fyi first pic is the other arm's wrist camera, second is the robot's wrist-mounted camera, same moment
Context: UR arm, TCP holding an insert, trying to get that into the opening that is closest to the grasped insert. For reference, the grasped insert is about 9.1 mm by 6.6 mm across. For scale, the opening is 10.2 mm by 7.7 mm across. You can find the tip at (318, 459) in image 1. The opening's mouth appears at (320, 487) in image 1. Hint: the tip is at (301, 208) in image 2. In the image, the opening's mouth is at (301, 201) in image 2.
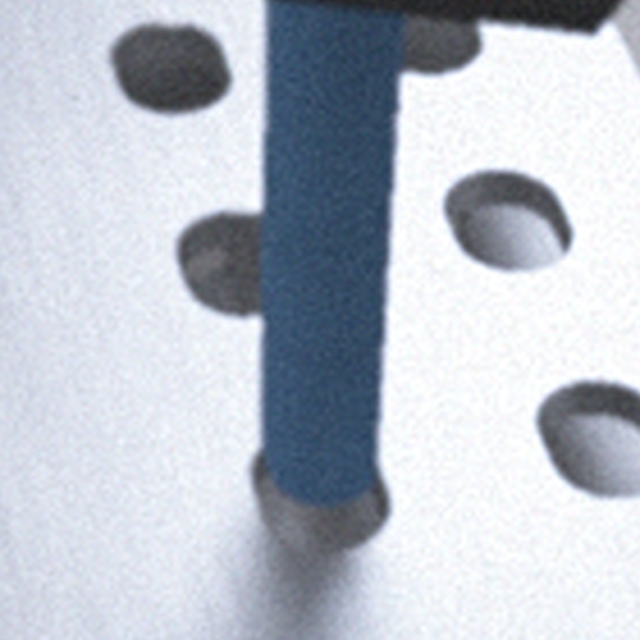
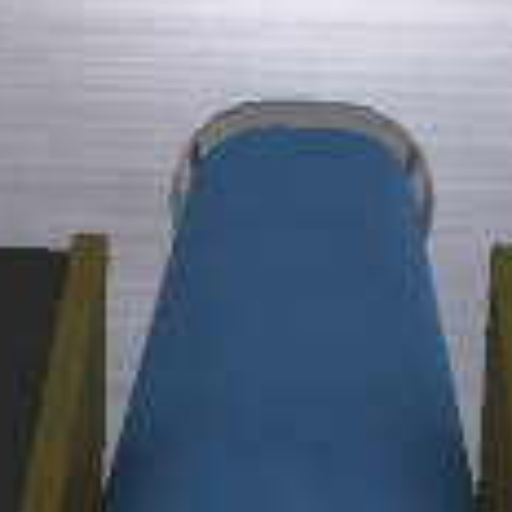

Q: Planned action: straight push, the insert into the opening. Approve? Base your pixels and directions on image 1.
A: Yes. It's lined up and straight, so guide it straight in.
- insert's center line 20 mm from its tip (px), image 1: (327, 202)
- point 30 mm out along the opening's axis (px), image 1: (335, 91)
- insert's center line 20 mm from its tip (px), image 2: (297, 323)
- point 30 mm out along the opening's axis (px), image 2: (295, 388)
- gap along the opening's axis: 3 mm
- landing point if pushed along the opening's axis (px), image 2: (301, 196)
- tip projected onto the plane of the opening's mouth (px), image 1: (317, 488)
